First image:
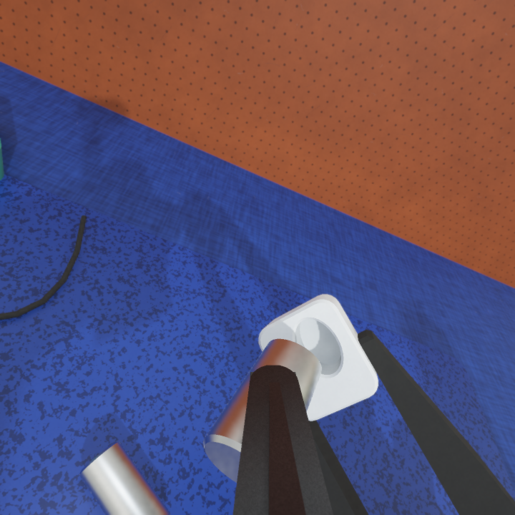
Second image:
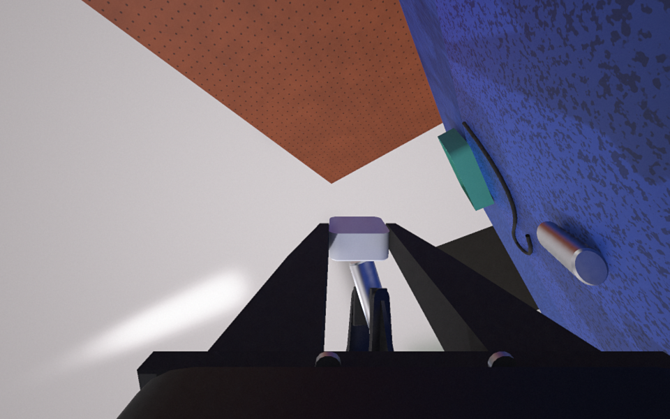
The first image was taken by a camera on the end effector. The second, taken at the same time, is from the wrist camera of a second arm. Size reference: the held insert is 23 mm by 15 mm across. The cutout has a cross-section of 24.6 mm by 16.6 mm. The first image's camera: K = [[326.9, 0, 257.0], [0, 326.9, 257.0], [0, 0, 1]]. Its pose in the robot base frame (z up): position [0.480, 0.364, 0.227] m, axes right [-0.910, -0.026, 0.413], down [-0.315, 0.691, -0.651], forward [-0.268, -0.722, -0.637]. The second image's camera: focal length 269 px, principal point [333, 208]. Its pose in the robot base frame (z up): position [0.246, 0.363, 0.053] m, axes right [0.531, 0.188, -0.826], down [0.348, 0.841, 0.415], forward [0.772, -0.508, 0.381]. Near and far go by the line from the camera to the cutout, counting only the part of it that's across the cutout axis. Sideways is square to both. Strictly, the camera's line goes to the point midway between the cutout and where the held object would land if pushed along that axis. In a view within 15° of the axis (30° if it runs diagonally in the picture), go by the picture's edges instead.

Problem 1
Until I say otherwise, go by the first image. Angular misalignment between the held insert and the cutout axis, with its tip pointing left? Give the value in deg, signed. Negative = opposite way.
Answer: -1

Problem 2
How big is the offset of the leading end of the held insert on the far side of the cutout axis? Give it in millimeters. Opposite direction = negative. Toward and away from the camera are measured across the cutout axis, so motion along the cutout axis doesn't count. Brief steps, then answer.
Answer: The first image: tip at [294, 356], cutout at [317, 347]
The second image: tip at [360, 258], cutout at [350, 247]
Let g be the gap along the axis, d the offset away from the first image's camera, and s the offset to the right in the first image
s ≈ -6.7 mm
In the first image it looks 6.6 mm out along the axis: 0.3 g + 0.95 d + 0.08 s = 6.6
In the second image it looks 8.4 mm out along the axis: 0.94 g + 0.19 d + 0.29 s = 8.4
Solving: g = 10.1 mm, d = 4.3 mm
Final answer: 4.3

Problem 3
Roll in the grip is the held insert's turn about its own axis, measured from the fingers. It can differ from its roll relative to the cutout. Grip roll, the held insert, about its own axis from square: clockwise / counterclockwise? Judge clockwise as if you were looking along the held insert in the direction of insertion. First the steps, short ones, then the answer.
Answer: Across its tip, its midline runs from [271, 344] to [318, 369]
Square in the fingers, that would run from [270, 350] to [320, 363]
So it's rolled about 16° clockwise
Final answer: Clockwise

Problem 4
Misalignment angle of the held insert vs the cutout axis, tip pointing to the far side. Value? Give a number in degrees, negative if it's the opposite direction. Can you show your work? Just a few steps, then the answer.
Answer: Tip at [294, 356]
30 mm back along its center line: [264, 414]
If it were straight, that would be at [278, 387]
The difference has a component of 33.1 px to the far side
At about 3.07 px/mm, that's 33.1 / 3.07 = 10.8 mm
Its back end leans asin(10.8 / 30) = 21° that way, so its tip points to the near side
Final answer: -21

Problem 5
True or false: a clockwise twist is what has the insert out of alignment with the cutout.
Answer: False

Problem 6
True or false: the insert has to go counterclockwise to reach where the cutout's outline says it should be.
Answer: False.

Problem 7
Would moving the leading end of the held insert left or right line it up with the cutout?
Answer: Right

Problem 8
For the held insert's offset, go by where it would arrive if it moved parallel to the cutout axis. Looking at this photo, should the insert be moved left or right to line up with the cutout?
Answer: It should be moved right.
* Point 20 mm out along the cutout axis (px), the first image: [311, 363]
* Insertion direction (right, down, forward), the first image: [0.28, -0.02, 0.96]
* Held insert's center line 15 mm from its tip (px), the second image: [366, 278]
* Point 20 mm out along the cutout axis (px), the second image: [350, 273]
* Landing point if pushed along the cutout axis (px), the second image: [360, 245]
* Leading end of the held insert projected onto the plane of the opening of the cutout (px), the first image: [298, 349]
